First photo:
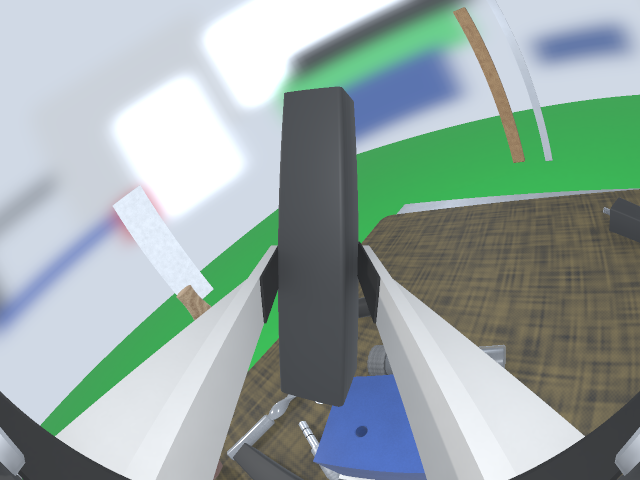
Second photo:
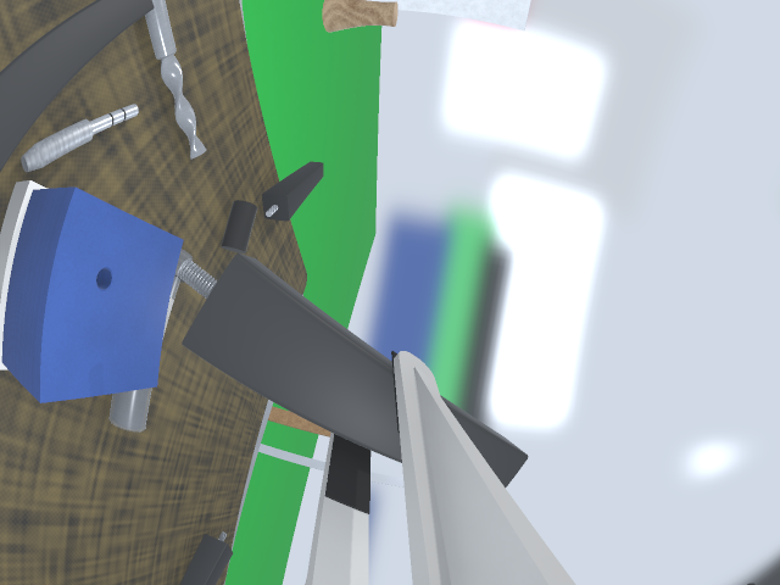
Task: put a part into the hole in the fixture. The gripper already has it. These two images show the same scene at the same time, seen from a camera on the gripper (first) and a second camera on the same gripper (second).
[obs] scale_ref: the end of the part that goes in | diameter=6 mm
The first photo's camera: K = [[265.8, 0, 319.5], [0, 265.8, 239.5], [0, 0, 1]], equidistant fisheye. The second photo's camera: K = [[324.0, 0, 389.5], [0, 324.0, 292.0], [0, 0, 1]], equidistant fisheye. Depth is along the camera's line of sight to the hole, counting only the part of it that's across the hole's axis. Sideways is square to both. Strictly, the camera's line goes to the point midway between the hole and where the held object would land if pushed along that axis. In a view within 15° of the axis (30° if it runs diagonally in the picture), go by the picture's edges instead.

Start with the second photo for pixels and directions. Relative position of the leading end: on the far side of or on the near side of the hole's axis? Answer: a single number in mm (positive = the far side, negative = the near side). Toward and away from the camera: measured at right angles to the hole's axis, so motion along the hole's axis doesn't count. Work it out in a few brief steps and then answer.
The second photo: leading end at x=183, y=267, hole at x=105, y=279
The first photo: leading end at x=320, y=399, hole at x=361, y=431
Let g be the gap along the axis, d the offset away from the second photo's camera, and s the offset downward in the second photo
s ≈ -8.4 mm
In the second photo it looks 20.5 mm out along the axis: 0.59 g + 0.8 d + 0.05 s = 20.5
In the first photo it looks -1.1 mm across the axis (right is positive): 0.83 d + 0.56 s = -1.1
Solving: g = 29.6 mm, d = 4.3 mm
Final answer: 4.3
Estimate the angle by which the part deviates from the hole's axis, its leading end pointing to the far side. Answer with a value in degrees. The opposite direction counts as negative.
-20
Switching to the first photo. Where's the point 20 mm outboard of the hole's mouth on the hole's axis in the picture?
x=343, y=416
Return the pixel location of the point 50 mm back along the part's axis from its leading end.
x=320, y=304
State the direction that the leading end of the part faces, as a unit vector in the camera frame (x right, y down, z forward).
[0.00, 0.97, 0.25]
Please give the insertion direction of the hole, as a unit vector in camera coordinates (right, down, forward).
[0.48, 0.80, 0.36]
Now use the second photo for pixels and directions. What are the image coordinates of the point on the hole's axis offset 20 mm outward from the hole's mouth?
x=144, y=290
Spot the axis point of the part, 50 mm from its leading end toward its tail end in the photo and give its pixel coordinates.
x=333, y=374
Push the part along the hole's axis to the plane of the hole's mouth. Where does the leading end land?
x=120, y=254
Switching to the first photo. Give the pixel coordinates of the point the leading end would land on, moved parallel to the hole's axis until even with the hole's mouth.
x=348, y=423
